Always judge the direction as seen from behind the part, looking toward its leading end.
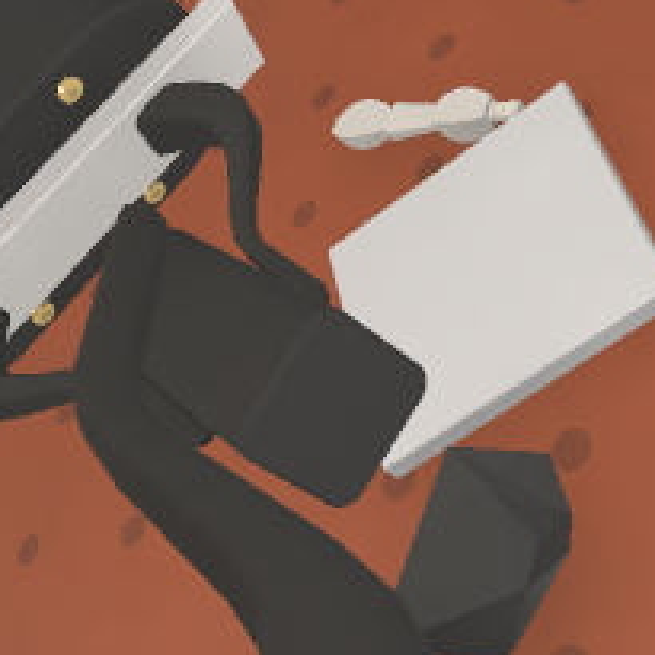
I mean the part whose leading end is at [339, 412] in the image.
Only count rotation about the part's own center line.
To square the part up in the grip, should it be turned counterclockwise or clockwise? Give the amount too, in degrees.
9° counterclockwise
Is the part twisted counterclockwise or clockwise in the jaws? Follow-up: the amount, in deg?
9° clockwise
